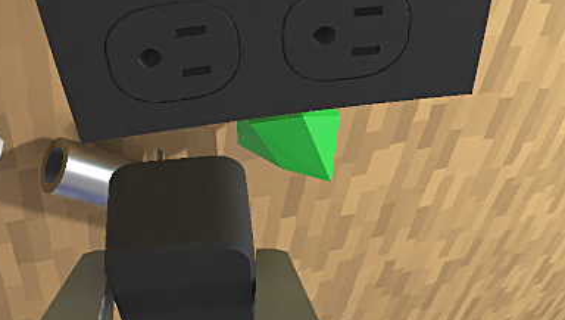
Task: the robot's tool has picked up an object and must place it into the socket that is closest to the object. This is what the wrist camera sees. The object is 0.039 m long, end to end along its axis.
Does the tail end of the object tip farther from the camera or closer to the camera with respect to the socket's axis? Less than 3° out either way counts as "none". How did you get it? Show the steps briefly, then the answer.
Tip at (180, 152)
30 mm back along its center line: (183, 260)
If it were straight, that would be at (190, 262)
The difference has a component of 1.6 px closer to the camera
At about 2.98 px/mm, that's 1.6 / 2.98 = 0.5 mm
Its tail end leans asin(0.5 / 30) = 1° that way, so its tip points farther from the camera
Final answer: none

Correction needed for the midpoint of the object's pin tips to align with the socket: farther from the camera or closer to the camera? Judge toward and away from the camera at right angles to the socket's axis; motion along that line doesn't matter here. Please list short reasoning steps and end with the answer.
Tip at (180, 152), socket at (173, 54)
Gap along the axis ≈ 30.0 mm
Pushed straight in, it lands at (173, 68)
Its miss has a component of 13.7 px farther from the camera
Scale that way ≈ 3.12 px/mm
Offset = 13.7 / 3.12 = 4.4 mm
Final answer: Closer

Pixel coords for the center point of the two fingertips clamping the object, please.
(185, 254)

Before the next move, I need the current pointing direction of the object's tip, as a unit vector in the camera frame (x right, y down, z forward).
[-0.10, -0.79, 0.61]
